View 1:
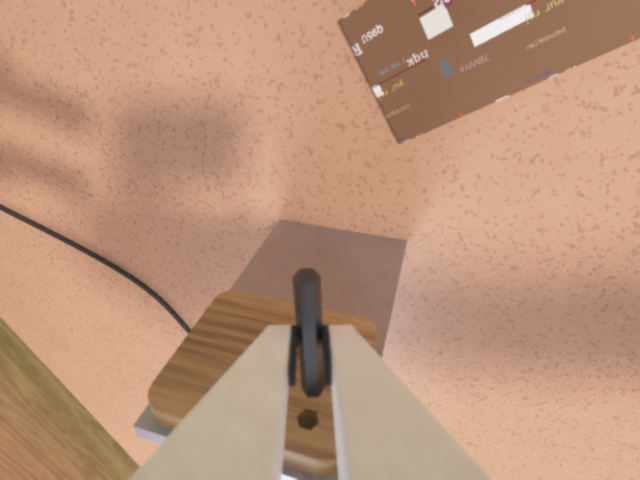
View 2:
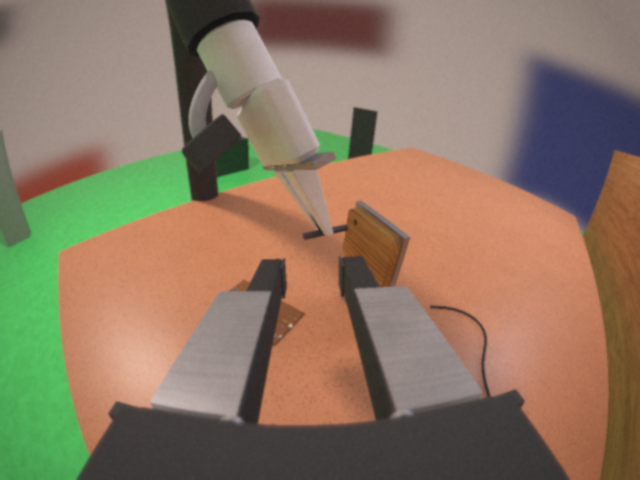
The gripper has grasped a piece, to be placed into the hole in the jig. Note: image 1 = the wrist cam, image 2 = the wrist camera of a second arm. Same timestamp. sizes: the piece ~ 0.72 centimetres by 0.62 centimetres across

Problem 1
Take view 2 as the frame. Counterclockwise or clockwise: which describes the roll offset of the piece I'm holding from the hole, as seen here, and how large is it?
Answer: Counterclockwise, 18°.

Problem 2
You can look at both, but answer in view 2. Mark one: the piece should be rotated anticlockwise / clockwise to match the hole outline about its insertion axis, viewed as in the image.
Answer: clockwise

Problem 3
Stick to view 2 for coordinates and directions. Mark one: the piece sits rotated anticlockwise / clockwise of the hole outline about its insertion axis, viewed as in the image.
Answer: anticlockwise

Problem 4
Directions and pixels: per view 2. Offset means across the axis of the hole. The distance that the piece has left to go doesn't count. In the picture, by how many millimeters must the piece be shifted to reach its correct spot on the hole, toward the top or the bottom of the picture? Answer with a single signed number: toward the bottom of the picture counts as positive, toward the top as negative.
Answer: -4 mm

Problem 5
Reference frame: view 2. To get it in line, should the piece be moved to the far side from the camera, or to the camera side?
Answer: To the camera side, 3 mm.

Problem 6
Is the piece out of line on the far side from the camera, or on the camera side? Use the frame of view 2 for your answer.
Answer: On the far side from the camera, 3 mm.
